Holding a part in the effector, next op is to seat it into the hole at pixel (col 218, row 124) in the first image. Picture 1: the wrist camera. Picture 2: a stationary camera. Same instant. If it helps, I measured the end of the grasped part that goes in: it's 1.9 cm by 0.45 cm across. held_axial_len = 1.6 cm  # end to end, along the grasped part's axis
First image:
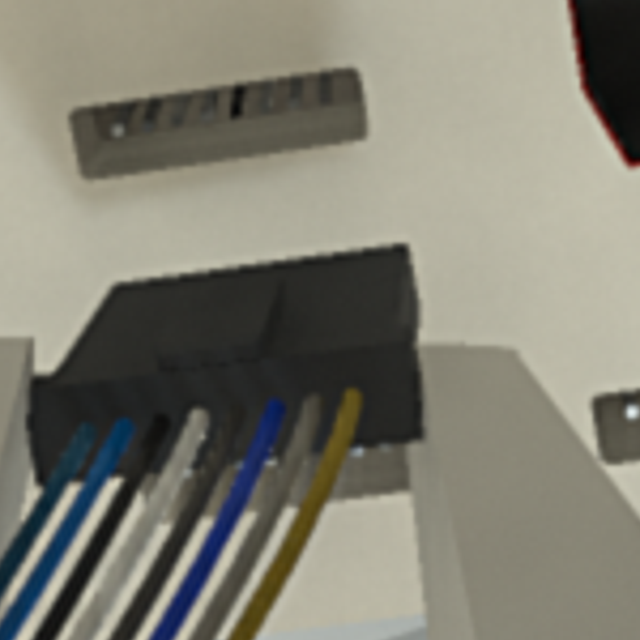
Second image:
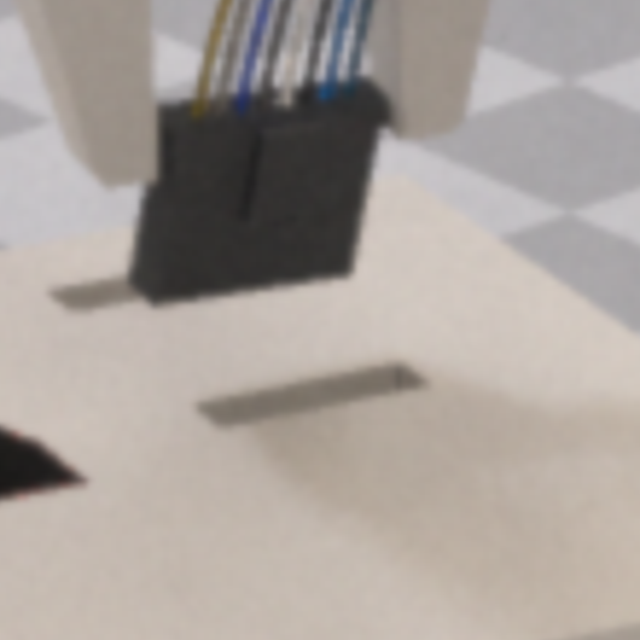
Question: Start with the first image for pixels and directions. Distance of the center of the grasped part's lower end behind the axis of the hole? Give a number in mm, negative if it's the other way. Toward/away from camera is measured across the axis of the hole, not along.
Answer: +8
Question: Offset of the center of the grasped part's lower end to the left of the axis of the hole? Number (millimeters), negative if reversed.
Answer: -5
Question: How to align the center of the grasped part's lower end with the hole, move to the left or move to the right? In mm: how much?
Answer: 5 mm left
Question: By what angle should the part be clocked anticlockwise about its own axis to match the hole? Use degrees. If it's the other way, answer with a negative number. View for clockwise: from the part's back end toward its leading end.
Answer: -1
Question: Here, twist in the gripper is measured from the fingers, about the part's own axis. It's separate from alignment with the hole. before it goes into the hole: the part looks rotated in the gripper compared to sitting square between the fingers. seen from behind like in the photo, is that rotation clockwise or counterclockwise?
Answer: counterclockwise
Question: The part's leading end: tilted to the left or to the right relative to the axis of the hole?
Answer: right
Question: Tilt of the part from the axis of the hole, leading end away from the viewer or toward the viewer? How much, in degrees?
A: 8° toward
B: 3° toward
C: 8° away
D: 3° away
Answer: C
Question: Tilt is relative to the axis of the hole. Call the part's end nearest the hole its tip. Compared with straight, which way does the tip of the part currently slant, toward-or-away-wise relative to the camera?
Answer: Away from the camera
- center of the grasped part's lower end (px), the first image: [264, 298]
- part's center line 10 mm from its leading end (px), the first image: [238, 364]
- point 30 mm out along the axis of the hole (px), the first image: [160, 386]
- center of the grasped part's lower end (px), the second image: [239, 280]
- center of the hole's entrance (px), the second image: [311, 395]
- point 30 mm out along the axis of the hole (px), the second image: [325, 46]
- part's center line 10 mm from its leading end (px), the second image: [259, 173]
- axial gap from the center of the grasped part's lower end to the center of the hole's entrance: 7 mm
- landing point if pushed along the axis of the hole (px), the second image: [236, 358]
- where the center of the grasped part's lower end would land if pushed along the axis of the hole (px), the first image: [270, 244]
